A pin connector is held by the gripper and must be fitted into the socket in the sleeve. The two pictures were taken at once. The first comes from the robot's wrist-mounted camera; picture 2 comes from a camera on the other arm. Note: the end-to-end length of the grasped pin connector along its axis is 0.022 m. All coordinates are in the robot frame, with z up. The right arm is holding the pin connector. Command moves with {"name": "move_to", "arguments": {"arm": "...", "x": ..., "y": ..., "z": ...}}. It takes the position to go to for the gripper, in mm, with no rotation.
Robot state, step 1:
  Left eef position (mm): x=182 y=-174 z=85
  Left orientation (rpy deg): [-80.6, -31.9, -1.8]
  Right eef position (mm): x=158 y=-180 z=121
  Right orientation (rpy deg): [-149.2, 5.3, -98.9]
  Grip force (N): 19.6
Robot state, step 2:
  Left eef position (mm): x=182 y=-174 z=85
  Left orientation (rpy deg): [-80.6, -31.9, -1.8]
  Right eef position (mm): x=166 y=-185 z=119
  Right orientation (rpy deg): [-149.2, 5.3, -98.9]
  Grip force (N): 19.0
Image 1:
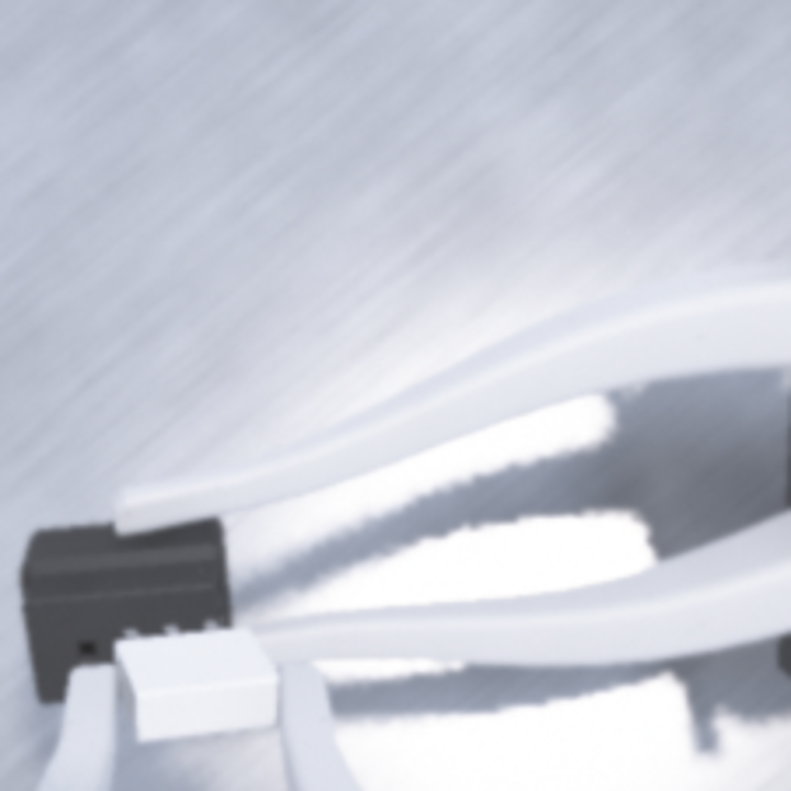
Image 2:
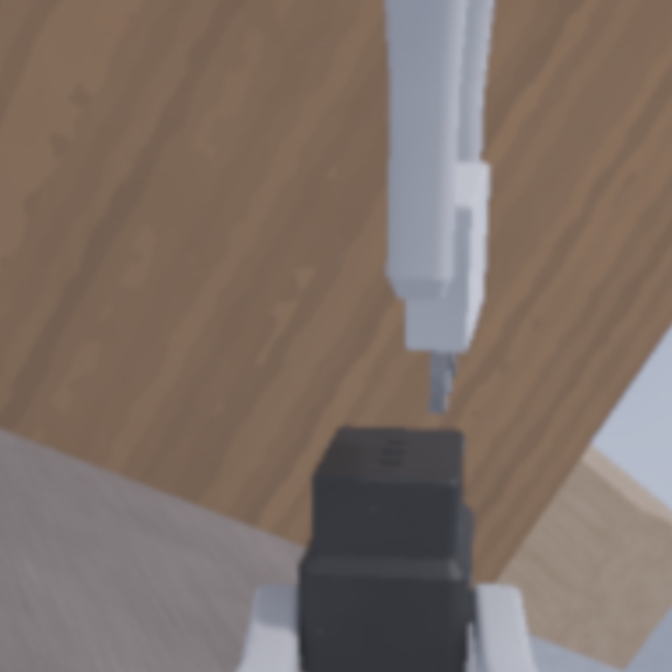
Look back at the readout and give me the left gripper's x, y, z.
x=182 y=-174 z=85
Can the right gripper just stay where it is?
{"name": "move_to", "arguments": {"arm": "right", "x": 166, "y": -185, "z": 119}}
